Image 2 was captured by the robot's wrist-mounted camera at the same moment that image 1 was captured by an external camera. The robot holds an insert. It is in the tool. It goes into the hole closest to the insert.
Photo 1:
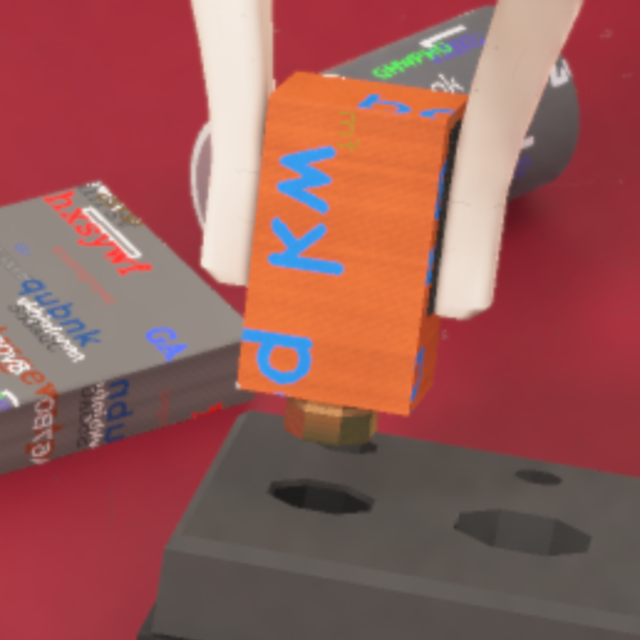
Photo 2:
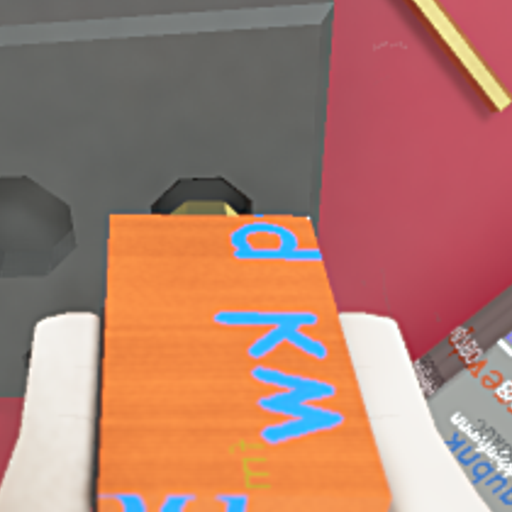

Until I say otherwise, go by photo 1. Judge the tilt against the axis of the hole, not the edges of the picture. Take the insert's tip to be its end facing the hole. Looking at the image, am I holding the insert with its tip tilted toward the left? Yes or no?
No

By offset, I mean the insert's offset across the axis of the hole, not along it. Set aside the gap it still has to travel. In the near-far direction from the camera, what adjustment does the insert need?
Move it farther from the camera.

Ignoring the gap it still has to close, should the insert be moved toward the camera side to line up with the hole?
No

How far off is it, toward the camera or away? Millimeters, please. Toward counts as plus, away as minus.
+5 mm
